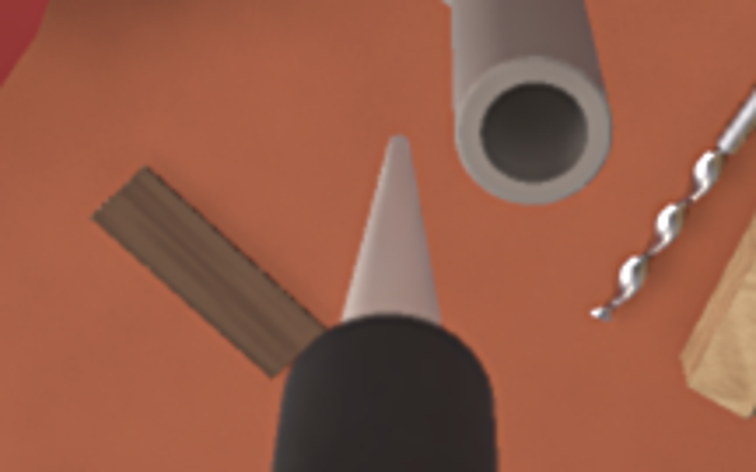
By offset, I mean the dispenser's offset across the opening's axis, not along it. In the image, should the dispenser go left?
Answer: No
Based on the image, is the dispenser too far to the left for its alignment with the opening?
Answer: Yes
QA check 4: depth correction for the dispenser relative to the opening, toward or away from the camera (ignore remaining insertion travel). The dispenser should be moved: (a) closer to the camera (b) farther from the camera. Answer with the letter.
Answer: b
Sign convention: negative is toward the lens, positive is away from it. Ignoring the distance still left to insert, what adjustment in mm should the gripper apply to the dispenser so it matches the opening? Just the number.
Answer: 1.3
